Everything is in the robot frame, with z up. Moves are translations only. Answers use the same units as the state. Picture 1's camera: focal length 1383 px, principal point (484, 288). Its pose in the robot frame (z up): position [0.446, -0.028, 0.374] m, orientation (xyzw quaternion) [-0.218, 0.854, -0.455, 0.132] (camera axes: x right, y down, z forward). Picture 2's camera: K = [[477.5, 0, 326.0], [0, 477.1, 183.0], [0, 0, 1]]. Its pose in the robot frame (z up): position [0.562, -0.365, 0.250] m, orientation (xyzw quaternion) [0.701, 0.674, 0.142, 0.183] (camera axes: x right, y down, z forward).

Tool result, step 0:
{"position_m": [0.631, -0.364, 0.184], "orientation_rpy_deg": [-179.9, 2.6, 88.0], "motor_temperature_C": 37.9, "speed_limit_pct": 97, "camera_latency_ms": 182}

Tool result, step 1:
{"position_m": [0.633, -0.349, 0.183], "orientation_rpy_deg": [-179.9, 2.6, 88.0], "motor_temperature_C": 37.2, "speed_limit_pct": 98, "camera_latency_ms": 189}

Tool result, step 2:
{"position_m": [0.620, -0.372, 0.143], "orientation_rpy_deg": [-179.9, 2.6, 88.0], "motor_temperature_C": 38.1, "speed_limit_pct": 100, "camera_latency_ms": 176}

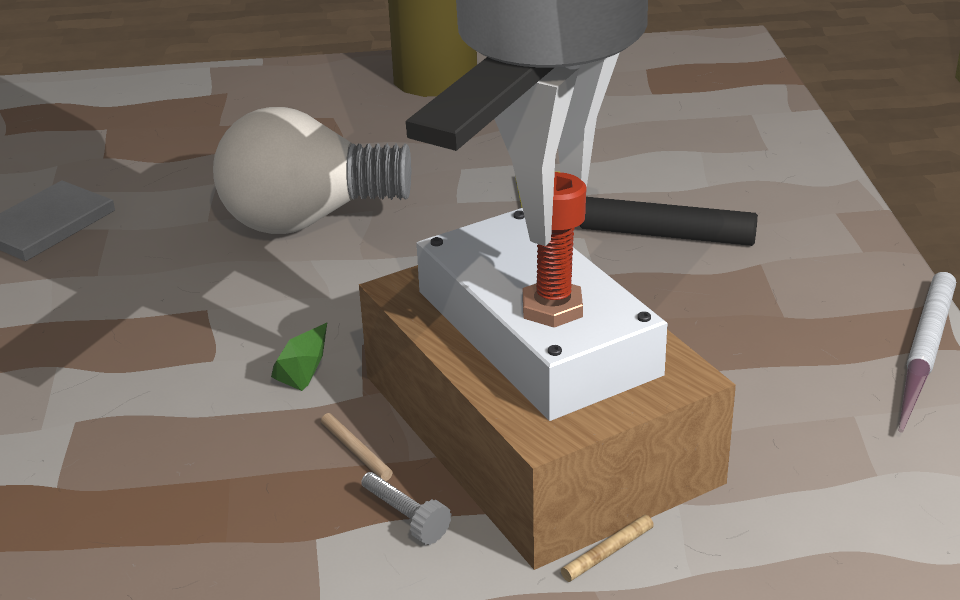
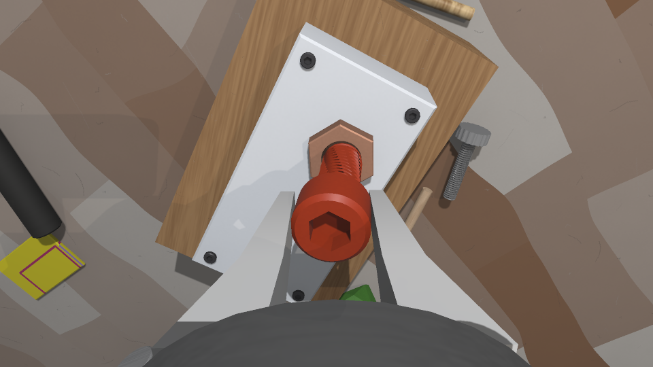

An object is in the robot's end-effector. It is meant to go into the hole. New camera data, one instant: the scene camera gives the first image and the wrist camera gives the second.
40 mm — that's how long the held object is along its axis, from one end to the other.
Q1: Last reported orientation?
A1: [-179.9, 2.6, 88.0]
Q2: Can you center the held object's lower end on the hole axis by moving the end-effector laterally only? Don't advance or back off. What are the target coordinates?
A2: [0.621, -0.373, 0.143]
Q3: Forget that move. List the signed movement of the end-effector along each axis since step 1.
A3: [-0.013, -0.023, -0.040]
